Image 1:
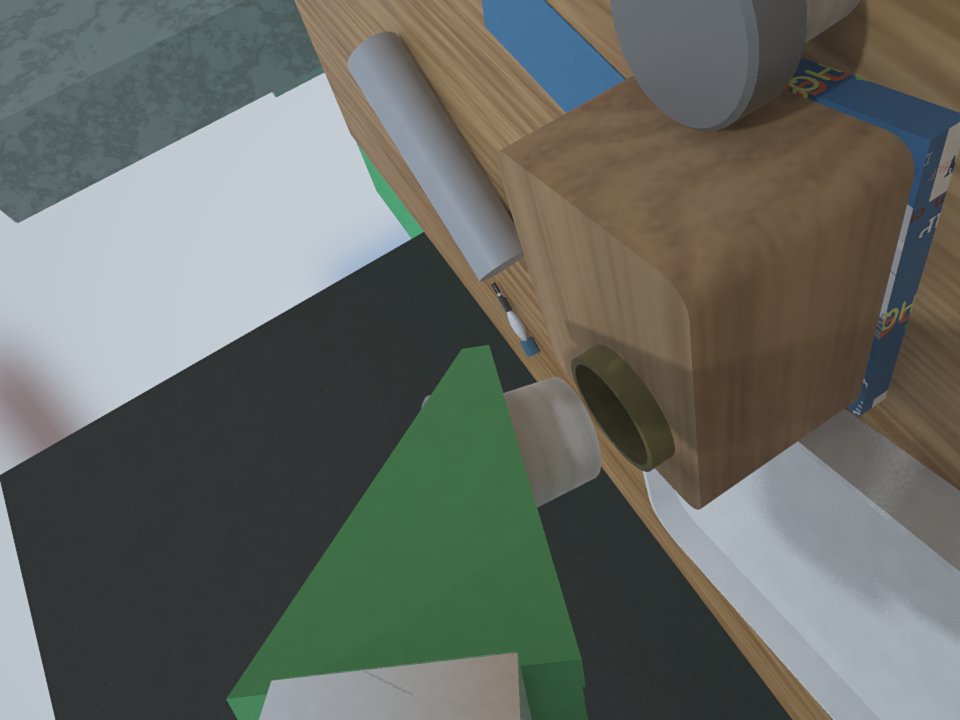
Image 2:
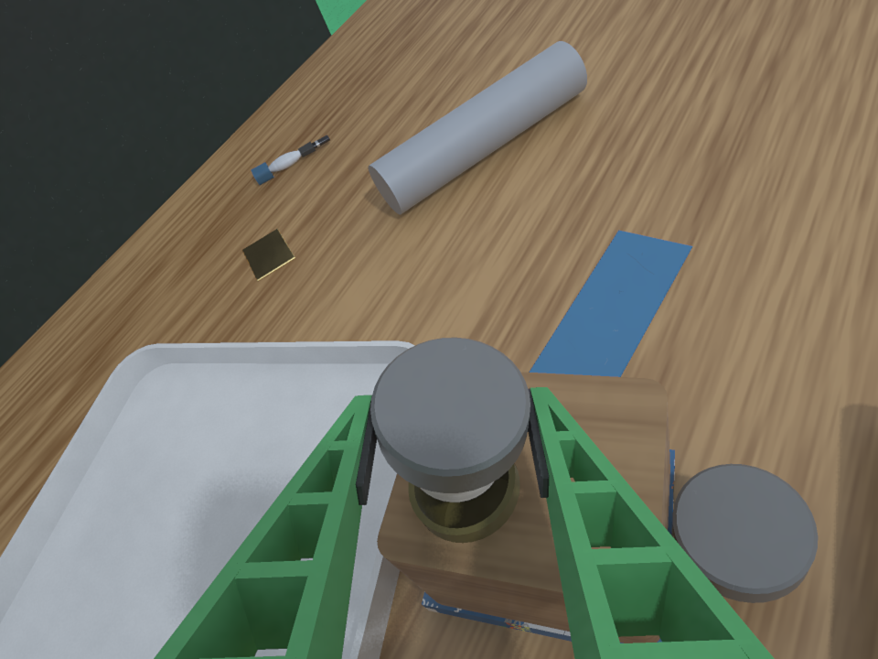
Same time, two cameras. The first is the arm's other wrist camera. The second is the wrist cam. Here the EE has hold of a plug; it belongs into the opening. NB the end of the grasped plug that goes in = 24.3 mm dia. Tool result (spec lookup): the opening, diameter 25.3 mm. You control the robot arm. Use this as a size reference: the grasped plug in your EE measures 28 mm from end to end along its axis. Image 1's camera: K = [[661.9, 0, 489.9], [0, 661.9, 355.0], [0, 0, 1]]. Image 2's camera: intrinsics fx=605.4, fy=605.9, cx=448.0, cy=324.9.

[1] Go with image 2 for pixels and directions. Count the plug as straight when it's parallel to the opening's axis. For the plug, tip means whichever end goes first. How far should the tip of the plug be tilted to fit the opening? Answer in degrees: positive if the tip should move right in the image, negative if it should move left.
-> +14°
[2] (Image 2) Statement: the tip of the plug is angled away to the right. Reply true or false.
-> false
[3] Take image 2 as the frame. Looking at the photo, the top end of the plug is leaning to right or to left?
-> right
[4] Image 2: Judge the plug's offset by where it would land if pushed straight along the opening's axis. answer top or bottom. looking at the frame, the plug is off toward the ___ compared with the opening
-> top
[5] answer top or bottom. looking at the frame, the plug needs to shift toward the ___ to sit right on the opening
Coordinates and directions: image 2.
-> bottom
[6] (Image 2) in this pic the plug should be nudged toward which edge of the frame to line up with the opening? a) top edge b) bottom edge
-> b
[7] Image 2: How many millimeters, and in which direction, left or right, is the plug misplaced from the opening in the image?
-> 0.9 mm, right
